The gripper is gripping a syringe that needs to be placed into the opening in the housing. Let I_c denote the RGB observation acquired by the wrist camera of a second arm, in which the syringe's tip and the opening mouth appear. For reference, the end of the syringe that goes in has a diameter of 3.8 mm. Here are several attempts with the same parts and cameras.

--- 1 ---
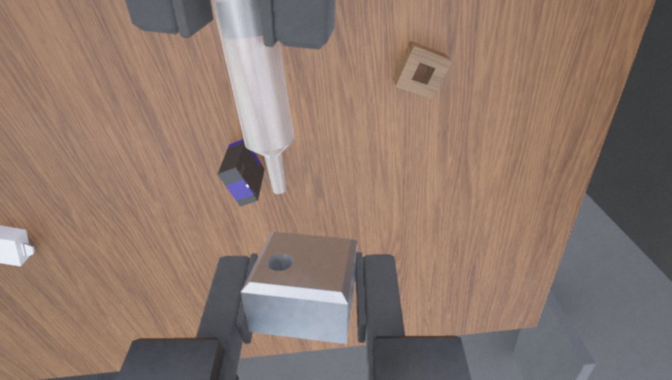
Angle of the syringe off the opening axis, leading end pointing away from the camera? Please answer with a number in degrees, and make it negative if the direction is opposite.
-2
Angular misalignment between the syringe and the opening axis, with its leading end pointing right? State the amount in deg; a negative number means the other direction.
6
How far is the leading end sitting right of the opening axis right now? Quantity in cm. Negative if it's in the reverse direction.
0.13

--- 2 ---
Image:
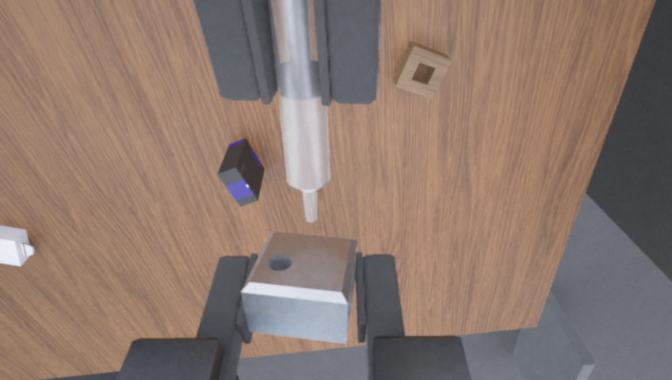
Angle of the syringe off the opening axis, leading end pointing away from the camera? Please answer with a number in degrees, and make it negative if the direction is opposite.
1
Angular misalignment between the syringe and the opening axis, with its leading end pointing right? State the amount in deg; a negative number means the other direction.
2
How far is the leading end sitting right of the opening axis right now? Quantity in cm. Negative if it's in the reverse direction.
0.88
